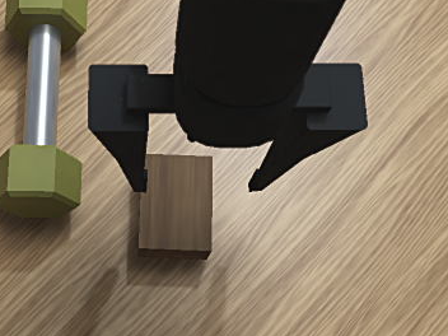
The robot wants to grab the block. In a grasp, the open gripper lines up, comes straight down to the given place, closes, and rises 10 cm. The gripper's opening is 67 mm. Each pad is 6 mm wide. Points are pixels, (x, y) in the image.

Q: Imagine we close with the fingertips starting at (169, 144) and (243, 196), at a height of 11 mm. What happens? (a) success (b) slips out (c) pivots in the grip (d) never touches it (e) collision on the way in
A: b
